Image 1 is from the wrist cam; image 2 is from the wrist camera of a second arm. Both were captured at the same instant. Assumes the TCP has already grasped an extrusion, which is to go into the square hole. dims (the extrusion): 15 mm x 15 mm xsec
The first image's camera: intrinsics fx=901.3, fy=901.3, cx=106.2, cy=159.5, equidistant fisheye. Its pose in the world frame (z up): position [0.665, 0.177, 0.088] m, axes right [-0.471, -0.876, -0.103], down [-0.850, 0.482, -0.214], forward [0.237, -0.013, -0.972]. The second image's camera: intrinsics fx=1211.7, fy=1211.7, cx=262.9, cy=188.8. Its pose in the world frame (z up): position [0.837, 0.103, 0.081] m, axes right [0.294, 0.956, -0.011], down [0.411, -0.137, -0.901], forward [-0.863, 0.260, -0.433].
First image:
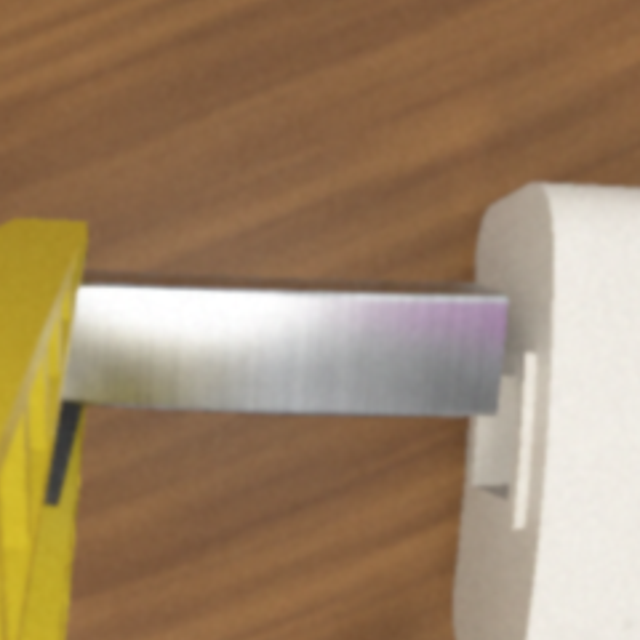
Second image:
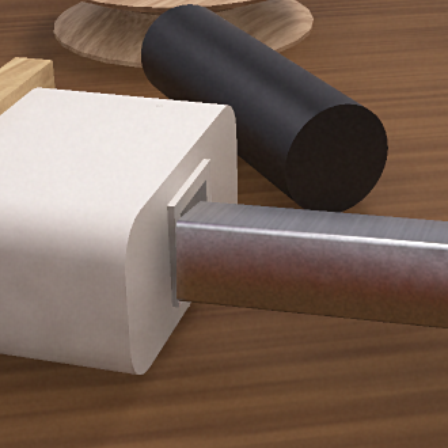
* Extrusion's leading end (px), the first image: [483, 346]
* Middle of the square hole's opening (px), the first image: [493, 434]
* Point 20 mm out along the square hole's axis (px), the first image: [344, 432]
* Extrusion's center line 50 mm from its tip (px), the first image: [88, 334]
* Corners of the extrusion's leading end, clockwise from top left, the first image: [470, 281], [508, 294], [496, 418], [461, 390]
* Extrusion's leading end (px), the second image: [189, 249]
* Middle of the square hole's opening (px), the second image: [194, 232]
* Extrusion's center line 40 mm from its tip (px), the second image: [409, 270]
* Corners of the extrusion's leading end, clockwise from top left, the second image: [176, 221], [202, 199], [202, 276], [176, 302]
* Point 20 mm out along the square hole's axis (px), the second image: [296, 244]
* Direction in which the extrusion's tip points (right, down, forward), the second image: [-0.97, -0.08, 0.24]
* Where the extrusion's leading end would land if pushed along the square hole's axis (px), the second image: [174, 248]
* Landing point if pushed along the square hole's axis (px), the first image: [504, 346]
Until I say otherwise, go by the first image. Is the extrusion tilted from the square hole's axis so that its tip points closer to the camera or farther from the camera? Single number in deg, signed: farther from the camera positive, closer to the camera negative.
1.4
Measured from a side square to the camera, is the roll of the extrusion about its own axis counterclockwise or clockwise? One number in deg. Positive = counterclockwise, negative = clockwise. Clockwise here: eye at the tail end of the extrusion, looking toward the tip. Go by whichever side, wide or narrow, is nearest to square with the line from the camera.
-10.1
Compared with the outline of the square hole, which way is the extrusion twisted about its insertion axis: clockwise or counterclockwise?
It's twisted clockwise.
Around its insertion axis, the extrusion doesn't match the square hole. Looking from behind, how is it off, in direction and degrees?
Clockwise by 10.9°
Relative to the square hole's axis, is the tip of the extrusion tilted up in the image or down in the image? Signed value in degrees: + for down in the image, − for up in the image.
-1.1
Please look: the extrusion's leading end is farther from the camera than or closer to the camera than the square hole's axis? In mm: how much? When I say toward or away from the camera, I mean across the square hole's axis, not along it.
Closer, 2.9 mm
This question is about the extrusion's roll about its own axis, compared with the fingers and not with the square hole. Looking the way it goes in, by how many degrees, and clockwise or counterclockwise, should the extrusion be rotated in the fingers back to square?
It should be rotated 15.5° clockwise back to square.
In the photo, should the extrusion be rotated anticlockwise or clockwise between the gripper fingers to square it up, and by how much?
It should be rotated 15.5° clockwise between the fingers.
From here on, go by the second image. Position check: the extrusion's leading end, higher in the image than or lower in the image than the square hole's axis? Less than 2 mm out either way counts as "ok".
Lower
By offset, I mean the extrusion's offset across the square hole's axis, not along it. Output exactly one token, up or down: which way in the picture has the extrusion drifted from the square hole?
down
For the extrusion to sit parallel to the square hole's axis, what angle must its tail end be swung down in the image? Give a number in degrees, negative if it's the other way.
1.8
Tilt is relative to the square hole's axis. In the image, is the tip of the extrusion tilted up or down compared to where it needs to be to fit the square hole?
down
